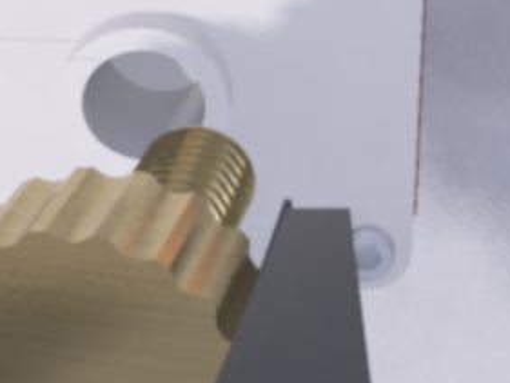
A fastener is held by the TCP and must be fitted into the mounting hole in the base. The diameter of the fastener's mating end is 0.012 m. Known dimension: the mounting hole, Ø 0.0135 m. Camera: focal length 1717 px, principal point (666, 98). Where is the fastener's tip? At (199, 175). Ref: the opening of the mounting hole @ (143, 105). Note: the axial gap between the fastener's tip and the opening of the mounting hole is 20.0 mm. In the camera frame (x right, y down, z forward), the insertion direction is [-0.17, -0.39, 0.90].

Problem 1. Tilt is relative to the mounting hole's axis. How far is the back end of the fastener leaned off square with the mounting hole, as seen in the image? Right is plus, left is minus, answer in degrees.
-9°

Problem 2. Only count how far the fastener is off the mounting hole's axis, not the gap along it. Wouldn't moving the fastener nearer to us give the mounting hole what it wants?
No

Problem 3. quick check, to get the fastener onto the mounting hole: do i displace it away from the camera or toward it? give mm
away from the camera, 2.6 mm

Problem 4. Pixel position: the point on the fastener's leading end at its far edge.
(188, 223)

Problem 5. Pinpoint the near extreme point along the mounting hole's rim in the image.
(155, 51)

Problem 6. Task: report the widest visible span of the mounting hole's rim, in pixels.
125 px

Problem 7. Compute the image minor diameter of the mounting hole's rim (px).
109 px

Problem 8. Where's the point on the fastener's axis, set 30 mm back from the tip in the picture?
(112, 323)

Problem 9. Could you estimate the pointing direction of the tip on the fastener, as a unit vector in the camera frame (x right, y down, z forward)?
[0.00, -0.38, 0.92]

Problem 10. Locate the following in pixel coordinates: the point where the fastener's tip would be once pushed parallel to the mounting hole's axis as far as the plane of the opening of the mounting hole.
(214, 99)
